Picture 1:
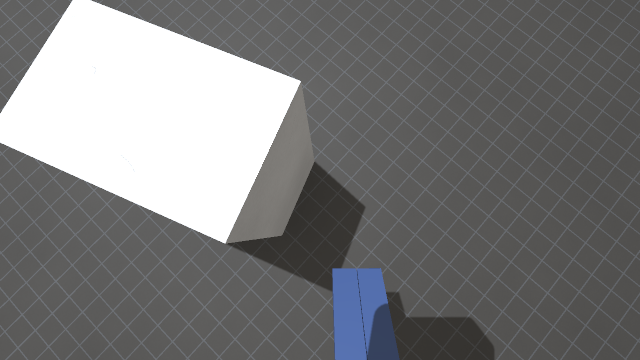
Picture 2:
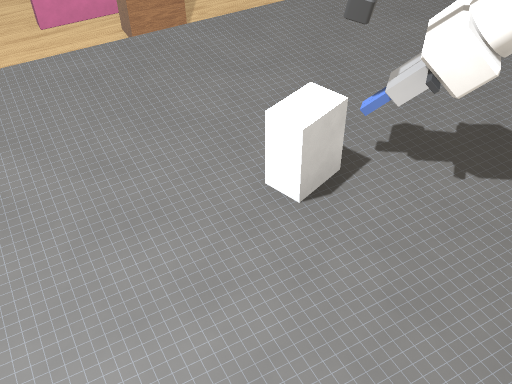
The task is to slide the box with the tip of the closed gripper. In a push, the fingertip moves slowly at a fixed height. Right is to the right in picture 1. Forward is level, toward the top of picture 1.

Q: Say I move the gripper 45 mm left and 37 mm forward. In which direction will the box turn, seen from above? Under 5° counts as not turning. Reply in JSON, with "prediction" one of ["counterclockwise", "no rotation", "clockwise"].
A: {"prediction": "no rotation"}
